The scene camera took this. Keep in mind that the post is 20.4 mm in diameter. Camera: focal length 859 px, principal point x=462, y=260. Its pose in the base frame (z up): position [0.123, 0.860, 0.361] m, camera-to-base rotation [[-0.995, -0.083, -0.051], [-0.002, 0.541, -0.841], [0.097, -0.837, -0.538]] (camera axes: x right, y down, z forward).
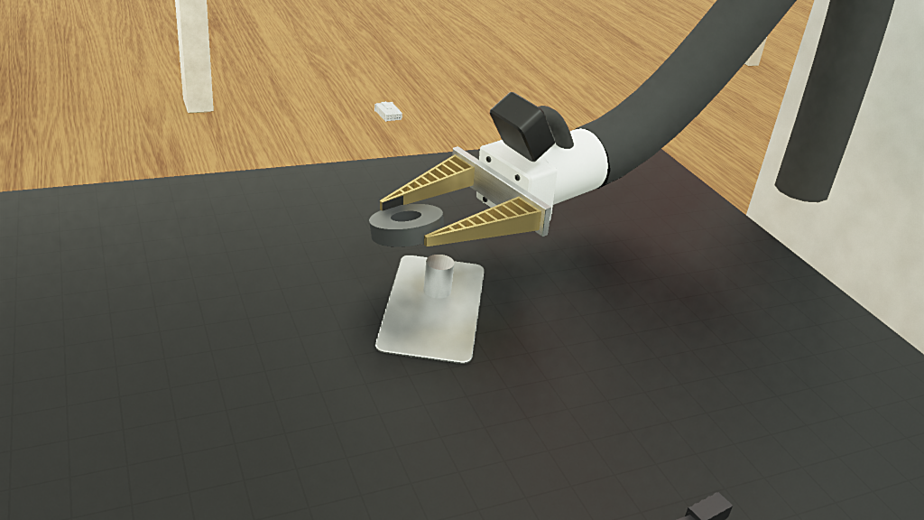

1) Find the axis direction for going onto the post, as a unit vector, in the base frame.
[0.00, 0.00, -1.00]

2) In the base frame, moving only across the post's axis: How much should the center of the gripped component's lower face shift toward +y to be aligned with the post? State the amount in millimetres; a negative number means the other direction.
15.7

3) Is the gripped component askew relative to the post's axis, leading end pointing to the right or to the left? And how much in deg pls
11° right

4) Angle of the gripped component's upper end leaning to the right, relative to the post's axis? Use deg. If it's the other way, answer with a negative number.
-11

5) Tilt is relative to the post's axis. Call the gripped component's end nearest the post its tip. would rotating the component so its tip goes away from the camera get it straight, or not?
yes

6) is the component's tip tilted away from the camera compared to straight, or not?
no

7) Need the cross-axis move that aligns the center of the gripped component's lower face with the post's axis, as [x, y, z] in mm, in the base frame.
[-24.7, 15.7, 0.0]

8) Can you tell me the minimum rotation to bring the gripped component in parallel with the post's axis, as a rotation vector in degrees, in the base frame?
[-10, -11, 0]

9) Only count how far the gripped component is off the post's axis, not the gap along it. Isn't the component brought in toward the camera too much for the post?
No

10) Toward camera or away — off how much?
15.5 mm away from the camera.
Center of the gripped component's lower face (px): x=408, y=233
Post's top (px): x=440, y=262
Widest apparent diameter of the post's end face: 28 px
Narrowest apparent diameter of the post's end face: 15 px
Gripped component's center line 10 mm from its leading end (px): x=406, y=220
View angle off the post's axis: 57°
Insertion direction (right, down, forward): [-0.10, 0.84, 0.54]
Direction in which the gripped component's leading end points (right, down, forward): [0.09, 0.92, 0.38]
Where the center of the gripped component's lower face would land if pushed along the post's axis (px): x=407, y=247
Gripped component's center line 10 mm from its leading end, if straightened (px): x=408, y=221
